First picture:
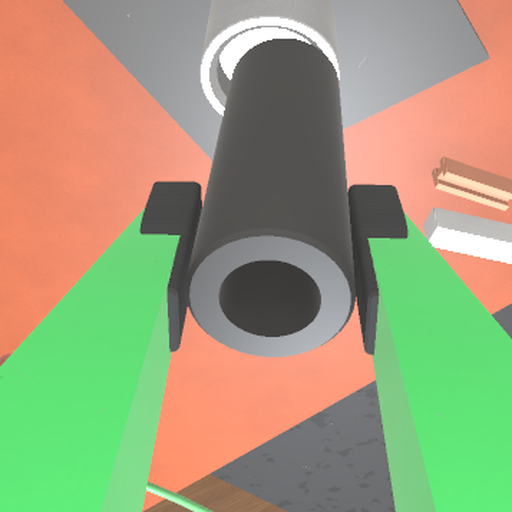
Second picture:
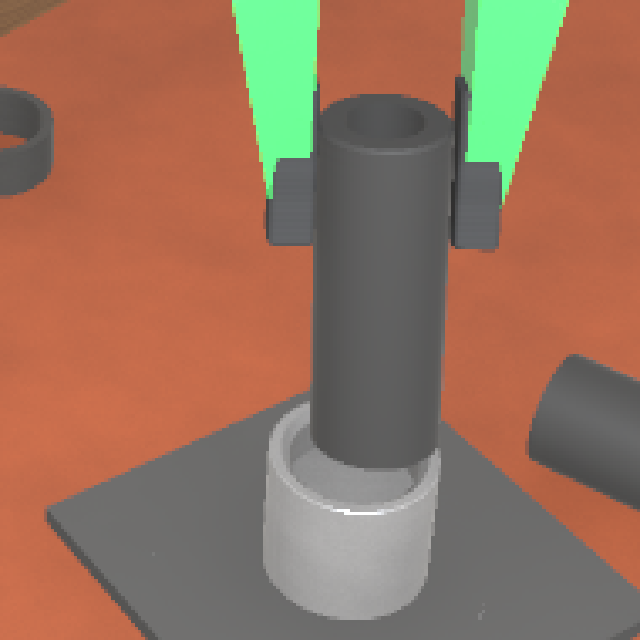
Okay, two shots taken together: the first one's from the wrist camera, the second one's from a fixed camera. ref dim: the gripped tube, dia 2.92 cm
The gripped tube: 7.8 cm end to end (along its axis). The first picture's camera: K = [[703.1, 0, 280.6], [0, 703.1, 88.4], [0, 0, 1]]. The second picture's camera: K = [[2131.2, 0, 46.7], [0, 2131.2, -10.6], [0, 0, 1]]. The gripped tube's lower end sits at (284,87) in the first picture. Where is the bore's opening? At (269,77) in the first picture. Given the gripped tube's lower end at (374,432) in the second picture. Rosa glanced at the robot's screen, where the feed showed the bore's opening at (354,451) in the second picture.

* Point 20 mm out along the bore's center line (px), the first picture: (268,123)
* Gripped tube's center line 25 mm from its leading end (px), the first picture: (281,136)
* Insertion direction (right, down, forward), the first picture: [0.01, -0.58, 0.81]
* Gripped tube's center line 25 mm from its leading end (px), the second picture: (377,337)
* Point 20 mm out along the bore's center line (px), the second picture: (361,384)
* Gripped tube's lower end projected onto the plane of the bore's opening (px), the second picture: (372,450)
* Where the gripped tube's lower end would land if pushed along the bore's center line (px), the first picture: (284,76)
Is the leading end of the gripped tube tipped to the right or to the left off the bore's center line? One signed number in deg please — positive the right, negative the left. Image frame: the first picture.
2
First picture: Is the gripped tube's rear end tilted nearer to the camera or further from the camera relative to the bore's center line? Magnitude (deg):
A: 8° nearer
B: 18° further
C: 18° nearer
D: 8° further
A
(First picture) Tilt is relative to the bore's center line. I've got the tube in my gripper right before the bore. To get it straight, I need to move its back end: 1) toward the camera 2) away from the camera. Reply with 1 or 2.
2
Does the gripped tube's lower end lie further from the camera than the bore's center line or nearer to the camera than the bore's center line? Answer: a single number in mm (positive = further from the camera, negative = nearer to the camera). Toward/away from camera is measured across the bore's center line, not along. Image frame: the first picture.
-1
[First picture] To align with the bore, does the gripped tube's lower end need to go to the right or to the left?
Left
